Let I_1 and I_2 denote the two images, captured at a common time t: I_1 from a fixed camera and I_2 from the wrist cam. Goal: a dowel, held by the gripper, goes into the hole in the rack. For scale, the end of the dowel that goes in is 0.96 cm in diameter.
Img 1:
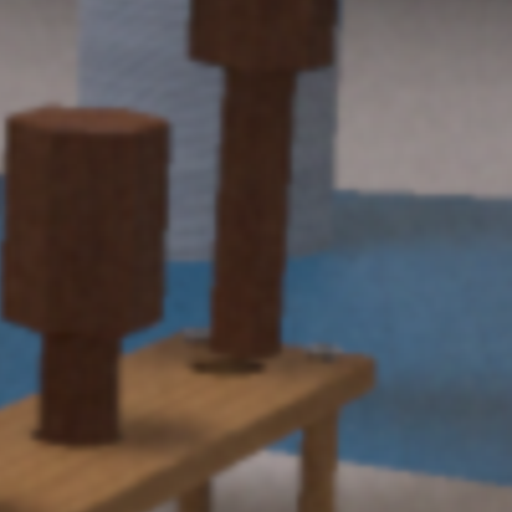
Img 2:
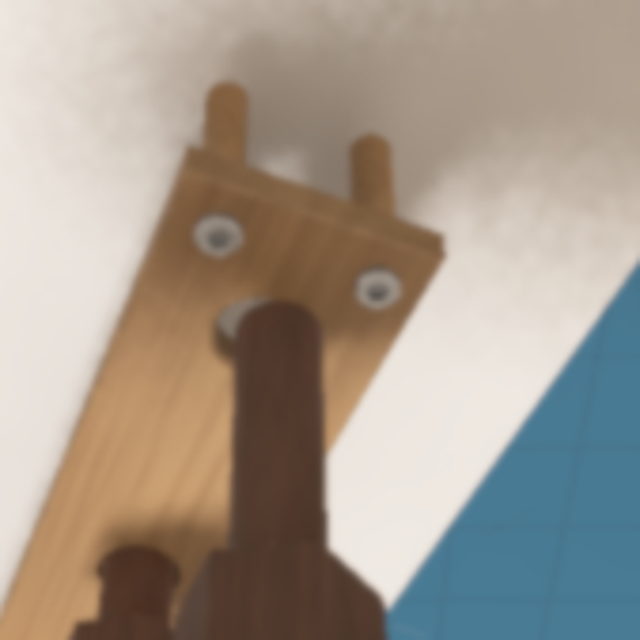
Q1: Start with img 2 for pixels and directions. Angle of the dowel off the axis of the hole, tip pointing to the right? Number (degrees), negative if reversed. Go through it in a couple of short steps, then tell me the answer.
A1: Tip at (278, 335)
30 mm back along its center line: (278, 539)
If it were straight, that would be at (274, 543)
The difference has a component of 3.7 px to the right
At about 10.56 px/mm, that's 3.7 / 10.56 = 0.4 mm
Its back end leans asin(0.4 / 30) = 1° that way, so its tip points to the left
=> -1

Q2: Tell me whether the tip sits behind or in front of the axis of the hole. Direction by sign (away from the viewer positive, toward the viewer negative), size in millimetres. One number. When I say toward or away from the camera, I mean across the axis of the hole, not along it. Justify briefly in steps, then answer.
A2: Img 2: tip at (278, 335), hole at (257, 337)
Img 1: tip at (244, 351), hole at (225, 366)
Let g be the gap along the axis, d the offset away from img 2's camera, and s the offset to the right in img 2
s ≈ 2.3 mm
In img 2 it looks -0.3 mm out along the axis: 0.65 g + 0.76 d - 0.01 s = -0.3
In img 1 it looks 2.1 mm out along the axis: 0.97 g - 0.22 d - 0.01 s = 2.1
Solving: g = 1.8 mm, d = -1.9 mm
=> -1.9
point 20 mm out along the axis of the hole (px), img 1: (231, 216)
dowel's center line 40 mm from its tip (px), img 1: (261, 48)
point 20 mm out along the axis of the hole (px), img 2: (253, 467)
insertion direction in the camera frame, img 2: [0.01, -0.75, 0.67]
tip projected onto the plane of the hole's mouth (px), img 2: (279, 324)
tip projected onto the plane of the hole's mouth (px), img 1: (243, 364)
